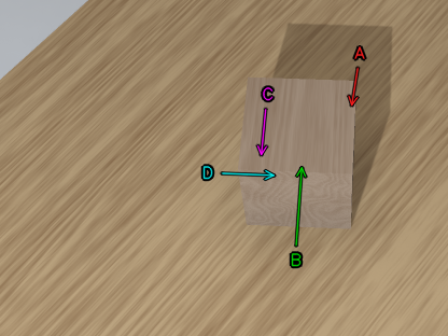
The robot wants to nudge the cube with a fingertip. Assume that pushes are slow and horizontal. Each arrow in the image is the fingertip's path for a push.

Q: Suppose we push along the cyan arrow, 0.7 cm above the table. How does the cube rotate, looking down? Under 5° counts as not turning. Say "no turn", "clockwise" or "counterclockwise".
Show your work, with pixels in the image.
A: The push goes from (221, 173) to (273, 175).
In the image, it goes mostly right.
The center of mass is at (300, 154). Projected to the push's height, it's at (301, 176).
The push's line passes through the center of mass.
Pushing right, through the center of mass, slides it with almost no turn.
Answer: no turn
